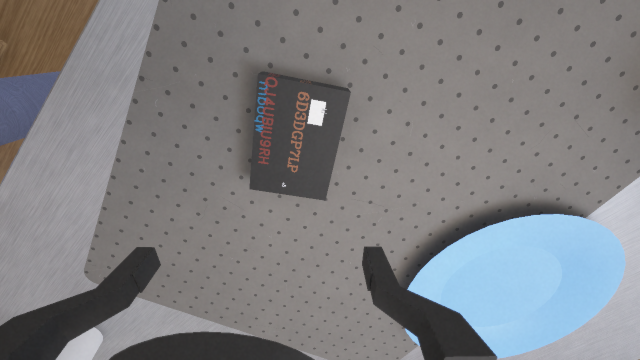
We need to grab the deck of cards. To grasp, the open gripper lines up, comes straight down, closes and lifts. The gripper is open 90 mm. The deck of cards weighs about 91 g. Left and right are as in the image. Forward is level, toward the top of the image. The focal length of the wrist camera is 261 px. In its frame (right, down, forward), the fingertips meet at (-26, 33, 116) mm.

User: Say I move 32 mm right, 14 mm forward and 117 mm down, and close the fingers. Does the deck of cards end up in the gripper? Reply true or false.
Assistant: false

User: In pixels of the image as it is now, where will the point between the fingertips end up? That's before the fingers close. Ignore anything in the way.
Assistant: (324, 138)
